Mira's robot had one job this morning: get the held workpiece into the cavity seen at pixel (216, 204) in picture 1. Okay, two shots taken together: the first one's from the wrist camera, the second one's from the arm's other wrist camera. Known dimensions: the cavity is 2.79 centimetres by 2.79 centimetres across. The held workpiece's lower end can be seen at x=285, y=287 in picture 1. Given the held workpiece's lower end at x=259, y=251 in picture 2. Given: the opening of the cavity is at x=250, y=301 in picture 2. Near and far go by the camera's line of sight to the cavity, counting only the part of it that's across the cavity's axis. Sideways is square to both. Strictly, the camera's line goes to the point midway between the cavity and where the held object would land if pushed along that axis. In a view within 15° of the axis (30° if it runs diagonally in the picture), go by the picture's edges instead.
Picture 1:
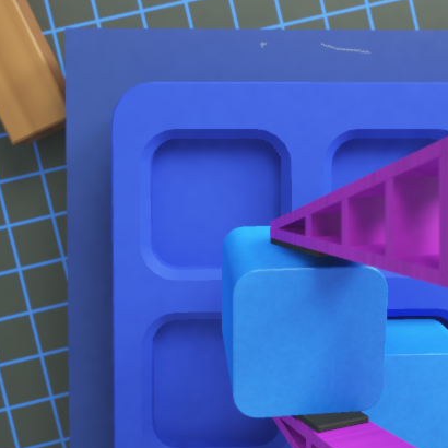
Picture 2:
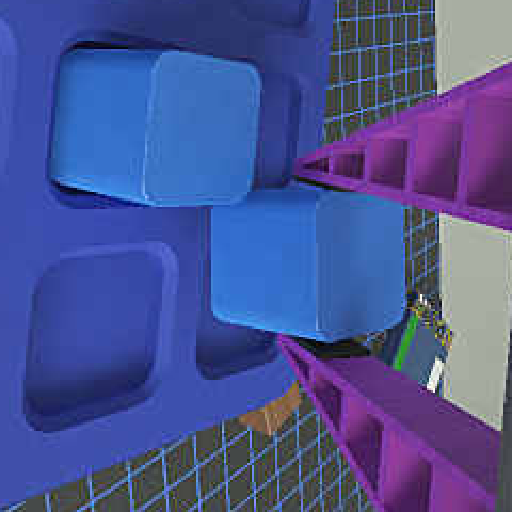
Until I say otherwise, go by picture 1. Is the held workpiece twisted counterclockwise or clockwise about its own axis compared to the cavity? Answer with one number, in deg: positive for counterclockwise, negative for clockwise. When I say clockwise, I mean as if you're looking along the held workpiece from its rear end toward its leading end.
0
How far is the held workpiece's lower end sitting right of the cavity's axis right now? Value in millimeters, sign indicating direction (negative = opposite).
13.9
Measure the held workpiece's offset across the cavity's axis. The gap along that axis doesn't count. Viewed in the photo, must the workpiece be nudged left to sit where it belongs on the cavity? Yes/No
Yes
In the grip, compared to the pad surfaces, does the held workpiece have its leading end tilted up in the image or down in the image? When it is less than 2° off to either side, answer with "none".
up
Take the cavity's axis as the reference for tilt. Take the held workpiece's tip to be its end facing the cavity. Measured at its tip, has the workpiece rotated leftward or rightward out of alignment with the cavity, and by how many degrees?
Leftward, 5°
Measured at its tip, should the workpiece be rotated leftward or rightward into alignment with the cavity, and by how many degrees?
Rightward, 5°
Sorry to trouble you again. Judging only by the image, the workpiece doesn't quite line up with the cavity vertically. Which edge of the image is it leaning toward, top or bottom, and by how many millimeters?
Bottom, 15.0 mm
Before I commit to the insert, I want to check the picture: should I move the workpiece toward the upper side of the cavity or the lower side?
Move it toward the upper side in the picture.
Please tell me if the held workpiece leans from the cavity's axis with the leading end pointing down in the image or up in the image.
up
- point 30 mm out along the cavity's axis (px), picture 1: x=209, y=219
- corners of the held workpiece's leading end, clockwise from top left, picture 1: x=221, y=227, x=349, y=223, x=346, y=344, x=222, y=350
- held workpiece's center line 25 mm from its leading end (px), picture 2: x=356, y=260
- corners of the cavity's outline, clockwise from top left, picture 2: x=212, y=244, x=295, y=235, x=284, y=350, x=199, y=376
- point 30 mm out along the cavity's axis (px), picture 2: x=360, y=336
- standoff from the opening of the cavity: 13.3 mm
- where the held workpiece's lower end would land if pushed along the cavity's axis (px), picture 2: x=213, y=239
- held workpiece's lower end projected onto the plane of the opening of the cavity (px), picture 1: x=282, y=274
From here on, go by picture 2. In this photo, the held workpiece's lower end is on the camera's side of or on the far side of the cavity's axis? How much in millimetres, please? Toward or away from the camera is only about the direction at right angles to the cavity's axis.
camera's side, 17.7 mm
